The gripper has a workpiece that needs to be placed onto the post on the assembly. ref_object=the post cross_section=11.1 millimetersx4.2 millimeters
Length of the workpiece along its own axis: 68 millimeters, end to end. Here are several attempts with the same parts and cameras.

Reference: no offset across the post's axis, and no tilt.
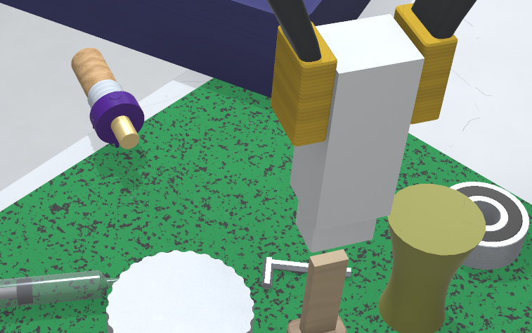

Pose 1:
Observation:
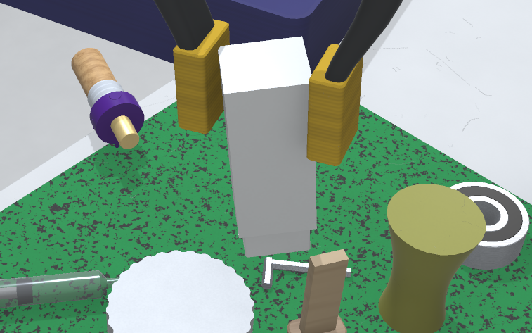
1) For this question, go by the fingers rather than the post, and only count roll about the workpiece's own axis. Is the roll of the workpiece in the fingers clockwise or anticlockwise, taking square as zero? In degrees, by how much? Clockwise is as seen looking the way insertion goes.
28° anticlockwise
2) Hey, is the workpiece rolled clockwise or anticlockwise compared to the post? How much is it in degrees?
13° clockwise
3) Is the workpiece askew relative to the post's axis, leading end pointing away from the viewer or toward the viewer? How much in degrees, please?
3° away
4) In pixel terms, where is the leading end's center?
[275, 238]
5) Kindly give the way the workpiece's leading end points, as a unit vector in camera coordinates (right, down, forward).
[0.10, 0.73, 0.68]
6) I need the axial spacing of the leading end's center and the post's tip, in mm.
1

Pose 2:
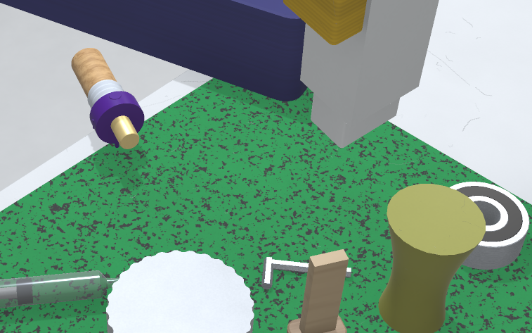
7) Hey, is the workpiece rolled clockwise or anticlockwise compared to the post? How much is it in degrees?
19° anticlockwise
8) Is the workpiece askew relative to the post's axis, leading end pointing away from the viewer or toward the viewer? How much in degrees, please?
9° away
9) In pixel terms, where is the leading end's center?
[353, 117]
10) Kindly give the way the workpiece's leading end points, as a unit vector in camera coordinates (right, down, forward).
[0.01, 0.63, 0.77]
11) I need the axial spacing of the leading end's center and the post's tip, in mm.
56

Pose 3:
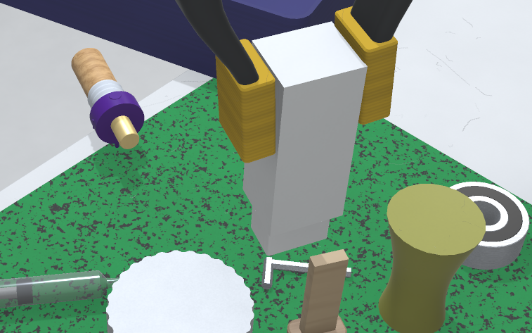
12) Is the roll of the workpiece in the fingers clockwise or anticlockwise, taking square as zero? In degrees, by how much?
0°
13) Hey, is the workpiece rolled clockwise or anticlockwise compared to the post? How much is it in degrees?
4° anticlockwise
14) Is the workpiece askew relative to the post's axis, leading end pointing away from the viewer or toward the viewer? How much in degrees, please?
2° away
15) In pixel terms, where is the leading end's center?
[288, 232]
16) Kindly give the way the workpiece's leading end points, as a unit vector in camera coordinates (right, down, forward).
[-0.01, 0.72, 0.69]
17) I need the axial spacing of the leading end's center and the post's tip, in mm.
8
